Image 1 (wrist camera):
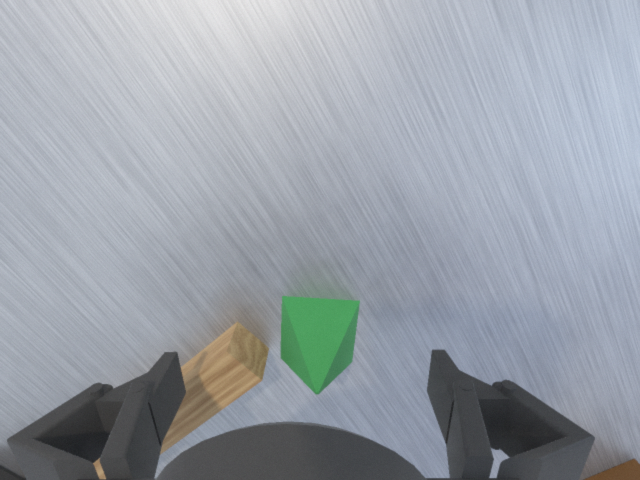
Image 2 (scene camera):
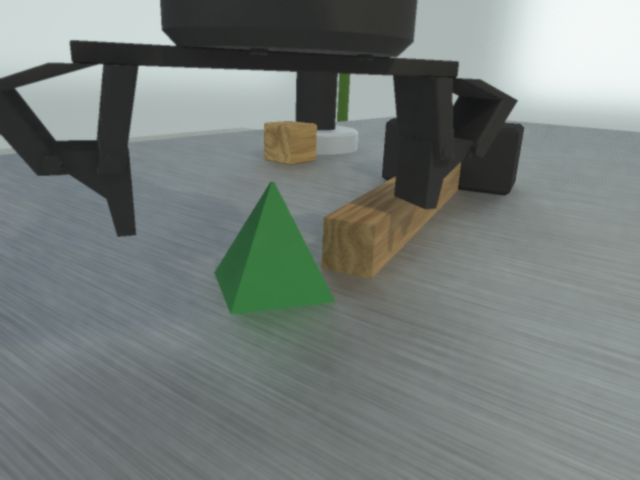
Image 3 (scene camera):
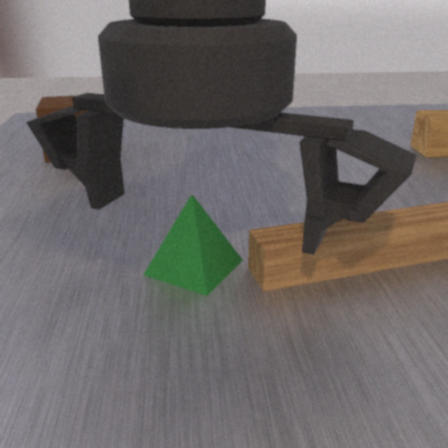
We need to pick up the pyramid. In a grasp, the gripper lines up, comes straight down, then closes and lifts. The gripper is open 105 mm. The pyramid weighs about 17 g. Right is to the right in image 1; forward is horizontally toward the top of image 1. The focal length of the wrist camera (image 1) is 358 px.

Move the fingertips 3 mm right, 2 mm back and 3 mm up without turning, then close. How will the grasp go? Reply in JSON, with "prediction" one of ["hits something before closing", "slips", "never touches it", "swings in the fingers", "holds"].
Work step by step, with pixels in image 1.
Open fingertips: (187, 382) and (438, 380)
Their height above the table: 32 mm
Way in: clear.
The fingers overlap it by 8 mm from their tips.
Width at the pads: 8 mm
Once gripped, the pads press on it about 25° from head-on.
Weight: about 17 g
Center of mass: (318, 344), 0 mm horizontally from the middle of where it's gripped
The pads can hold that.
Answer: {"prediction": "holds"}
